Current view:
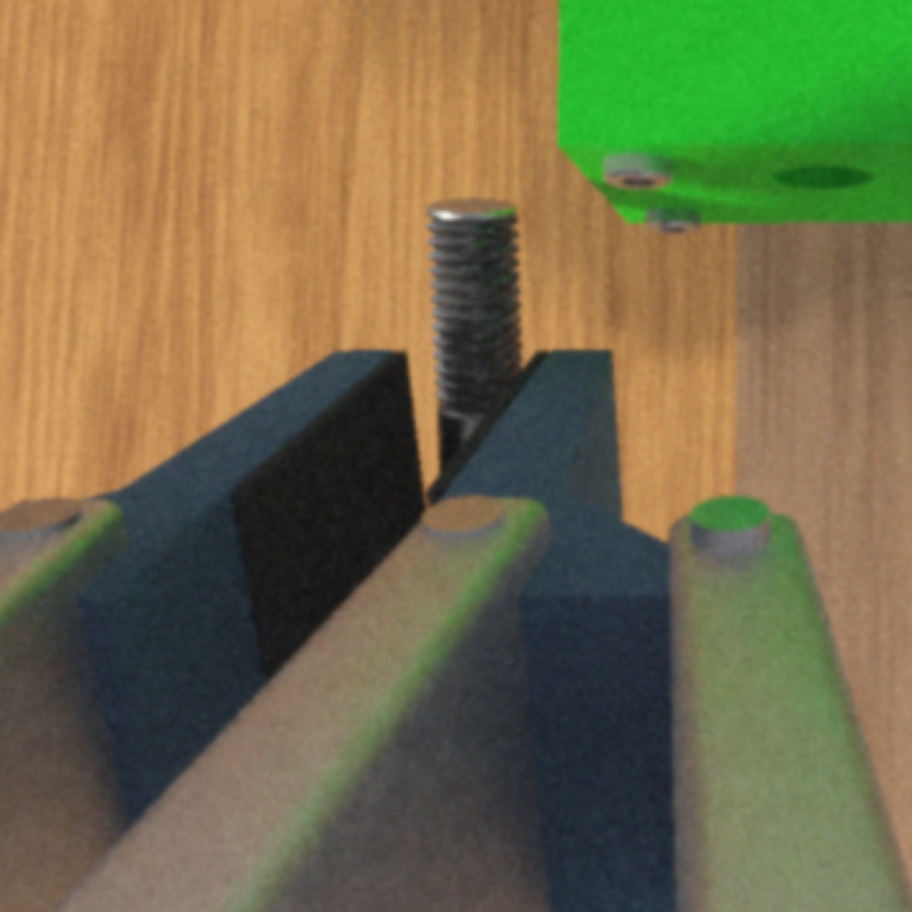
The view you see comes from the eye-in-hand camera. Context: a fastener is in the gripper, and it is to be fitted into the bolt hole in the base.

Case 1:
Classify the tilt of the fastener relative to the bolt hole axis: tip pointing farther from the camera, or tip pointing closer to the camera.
Closer
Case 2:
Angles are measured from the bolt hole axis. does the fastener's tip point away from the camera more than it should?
no
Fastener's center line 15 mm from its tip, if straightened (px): (468, 377)
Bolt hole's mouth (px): (822, 178)
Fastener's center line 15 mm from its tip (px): (478, 369)
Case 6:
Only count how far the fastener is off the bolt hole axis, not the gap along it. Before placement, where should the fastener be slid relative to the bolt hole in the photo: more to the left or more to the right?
It should be slid more to the right.
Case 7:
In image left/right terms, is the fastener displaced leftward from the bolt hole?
Yes
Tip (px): (472, 205)
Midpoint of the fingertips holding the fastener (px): (484, 461)
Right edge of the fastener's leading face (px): (517, 206)
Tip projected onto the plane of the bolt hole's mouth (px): (473, 173)
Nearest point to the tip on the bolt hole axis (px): (822, 209)
